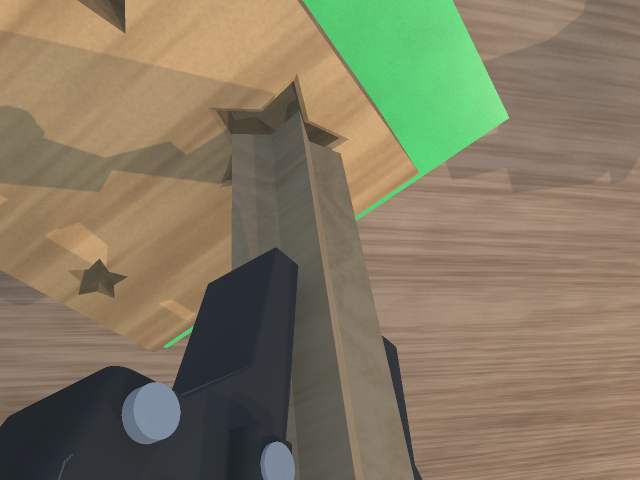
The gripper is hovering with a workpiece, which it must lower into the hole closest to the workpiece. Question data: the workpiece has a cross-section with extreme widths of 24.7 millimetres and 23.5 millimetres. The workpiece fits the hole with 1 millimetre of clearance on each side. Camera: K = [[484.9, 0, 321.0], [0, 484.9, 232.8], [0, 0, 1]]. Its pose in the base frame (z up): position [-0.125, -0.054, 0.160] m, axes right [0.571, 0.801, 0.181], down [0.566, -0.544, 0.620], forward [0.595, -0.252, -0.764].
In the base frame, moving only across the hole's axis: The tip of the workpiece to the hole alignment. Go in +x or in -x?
-x

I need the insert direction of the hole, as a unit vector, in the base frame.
[0.00, 0.00, -1.00]

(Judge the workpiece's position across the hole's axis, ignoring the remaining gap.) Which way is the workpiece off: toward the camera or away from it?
Away from the camera, 2 mm.

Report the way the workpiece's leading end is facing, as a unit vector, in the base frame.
[-0.10, 0.15, -0.98]

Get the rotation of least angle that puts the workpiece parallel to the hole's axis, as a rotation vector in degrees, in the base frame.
[-8, -6, 0]

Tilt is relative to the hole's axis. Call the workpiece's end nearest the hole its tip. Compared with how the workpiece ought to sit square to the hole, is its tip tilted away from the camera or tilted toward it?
Toward it

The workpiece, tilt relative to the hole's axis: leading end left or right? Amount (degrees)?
5 degrees right

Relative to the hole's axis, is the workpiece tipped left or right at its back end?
left

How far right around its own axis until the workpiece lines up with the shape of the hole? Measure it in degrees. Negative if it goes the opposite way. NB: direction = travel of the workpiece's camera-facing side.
2
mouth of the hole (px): [275, 145]
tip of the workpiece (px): [283, 158]
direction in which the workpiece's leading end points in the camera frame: [-0.12, -0.75, 0.66]
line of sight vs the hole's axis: 29 degrees
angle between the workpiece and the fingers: 8 degrees
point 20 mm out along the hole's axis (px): [286, 194]
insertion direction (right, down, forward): [-0.18, -0.62, 0.76]
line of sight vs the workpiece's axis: 40 degrees
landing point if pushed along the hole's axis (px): [282, 153]
